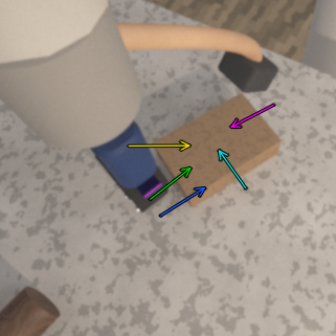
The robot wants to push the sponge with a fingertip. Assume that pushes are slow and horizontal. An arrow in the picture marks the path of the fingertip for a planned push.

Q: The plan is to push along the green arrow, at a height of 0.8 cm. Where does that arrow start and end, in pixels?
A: From (149, 199) to (190, 168)

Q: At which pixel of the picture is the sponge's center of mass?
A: (218, 148)

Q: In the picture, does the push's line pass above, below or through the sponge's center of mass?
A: Through it

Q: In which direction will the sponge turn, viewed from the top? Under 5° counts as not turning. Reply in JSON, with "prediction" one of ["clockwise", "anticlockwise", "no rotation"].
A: {"prediction": "no rotation"}
